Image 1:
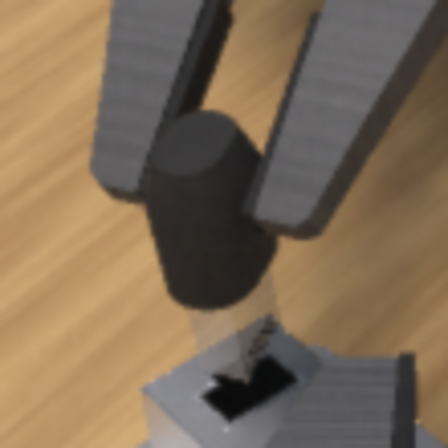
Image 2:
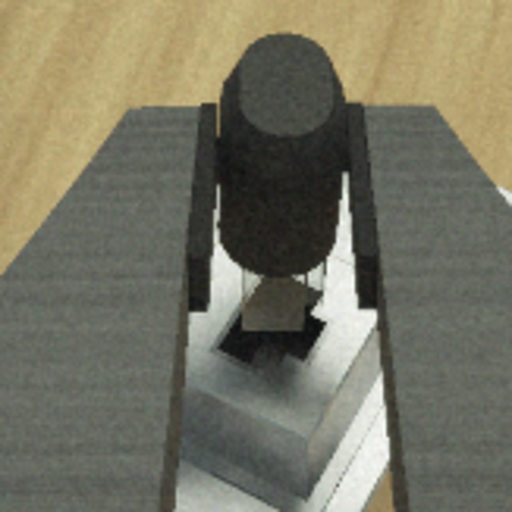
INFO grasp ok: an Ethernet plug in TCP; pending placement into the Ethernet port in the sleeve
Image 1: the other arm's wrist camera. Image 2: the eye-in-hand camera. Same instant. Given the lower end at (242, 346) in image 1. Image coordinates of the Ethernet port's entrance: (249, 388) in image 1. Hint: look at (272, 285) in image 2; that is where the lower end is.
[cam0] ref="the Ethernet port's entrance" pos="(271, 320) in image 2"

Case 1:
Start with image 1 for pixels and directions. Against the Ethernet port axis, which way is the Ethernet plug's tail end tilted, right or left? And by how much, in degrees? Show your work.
Lower end at (242, 346)
30 mm back along its center line: (203, 178)
If it were straight, that would be at (217, 174)
The difference has a component of 14.7 px left
At about 8.17 px/mm, that's 14.7 / 8.17 = 1.8 mm
Its tail end leans asin(1.8 / 30) = 3° that way, so its lower end points right
So: Left, 3°
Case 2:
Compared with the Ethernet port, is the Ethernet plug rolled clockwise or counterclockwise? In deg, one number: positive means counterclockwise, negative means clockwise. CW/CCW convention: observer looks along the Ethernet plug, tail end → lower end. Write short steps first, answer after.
Across its lower end, its midline runs from (213, 340) to (272, 352)
Matched to the Ethernet port, that would run from (223, 330) to (262, 363)
So it's rolled about 29° counterclockwise
So: 29
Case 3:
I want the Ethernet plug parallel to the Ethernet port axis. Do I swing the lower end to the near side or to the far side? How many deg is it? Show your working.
If it were straight, the Ethernet plug would be seen about 46° from end-on
It's seen about 46° from end-on
Its tail end leans 46 - 46 = 0°
So: 0°
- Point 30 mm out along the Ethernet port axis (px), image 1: (225, 224)
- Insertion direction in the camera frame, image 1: [0.01, 0.74, 0.68]
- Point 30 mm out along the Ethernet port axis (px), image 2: (268, 175)
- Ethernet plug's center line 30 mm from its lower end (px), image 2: (283, 120)
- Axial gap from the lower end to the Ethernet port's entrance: 8.0 mm
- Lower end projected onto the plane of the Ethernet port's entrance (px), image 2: (272, 321)
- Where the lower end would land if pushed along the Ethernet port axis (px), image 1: (248, 387)
